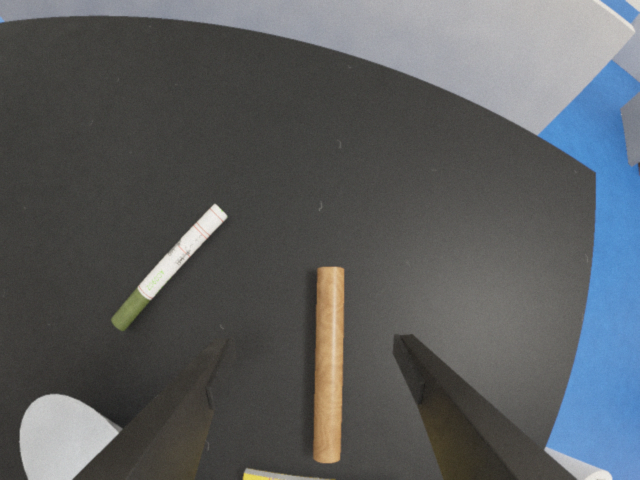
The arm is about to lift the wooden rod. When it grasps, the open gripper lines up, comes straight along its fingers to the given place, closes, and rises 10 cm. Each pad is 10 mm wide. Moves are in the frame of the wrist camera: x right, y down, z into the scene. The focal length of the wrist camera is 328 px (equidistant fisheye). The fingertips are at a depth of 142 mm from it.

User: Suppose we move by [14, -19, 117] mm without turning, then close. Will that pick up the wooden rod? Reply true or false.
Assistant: true

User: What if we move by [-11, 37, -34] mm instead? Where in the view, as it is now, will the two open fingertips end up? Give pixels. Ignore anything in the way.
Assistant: [196, 451] and [376, 454]

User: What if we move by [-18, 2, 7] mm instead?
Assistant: [204, 343] and [352, 343]

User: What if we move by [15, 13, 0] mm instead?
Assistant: [267, 374] and [421, 367]

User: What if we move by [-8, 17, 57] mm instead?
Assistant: [246, 343] and [360, 341]
